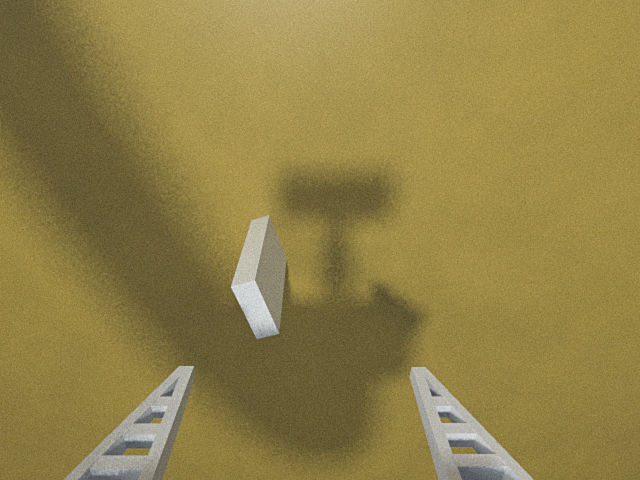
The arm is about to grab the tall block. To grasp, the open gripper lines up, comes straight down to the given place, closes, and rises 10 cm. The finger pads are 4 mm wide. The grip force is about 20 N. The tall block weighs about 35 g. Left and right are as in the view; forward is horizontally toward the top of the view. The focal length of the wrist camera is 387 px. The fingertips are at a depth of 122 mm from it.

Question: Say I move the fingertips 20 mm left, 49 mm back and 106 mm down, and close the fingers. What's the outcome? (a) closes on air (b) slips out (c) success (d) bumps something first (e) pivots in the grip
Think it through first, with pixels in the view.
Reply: Open fingertips: [218, 297] and [329, 299]
Their height above the table: 50 mm
Way in: clear.
The fingers overlap it by 30 mm from their tips.
Width at the pads: 14 mm
Once gripped, the pads press on it about 10° from head-on.
Weight: about 35 g
Center of mass: [263, 270], 16 mm horizontally from the middle of where it's gripped
The pads can hold that.
Answer: c

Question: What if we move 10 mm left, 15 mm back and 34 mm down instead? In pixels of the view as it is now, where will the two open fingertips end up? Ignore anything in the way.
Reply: [197, 334] and [364, 335]

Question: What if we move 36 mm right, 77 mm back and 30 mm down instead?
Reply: [311, 439] and [453, 439]

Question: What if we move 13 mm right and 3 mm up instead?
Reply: [234, 378] and [455, 378]

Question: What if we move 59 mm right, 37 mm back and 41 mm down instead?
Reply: [362, 359] and [509, 359]

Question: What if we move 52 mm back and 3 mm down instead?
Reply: [217, 462] and [394, 461]

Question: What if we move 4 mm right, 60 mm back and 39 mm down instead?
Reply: [243, 400] and [386, 400]

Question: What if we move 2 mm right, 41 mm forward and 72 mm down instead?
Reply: [229, 172] and [386, 176]

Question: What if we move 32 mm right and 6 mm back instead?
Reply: [296, 381] and [504, 382]
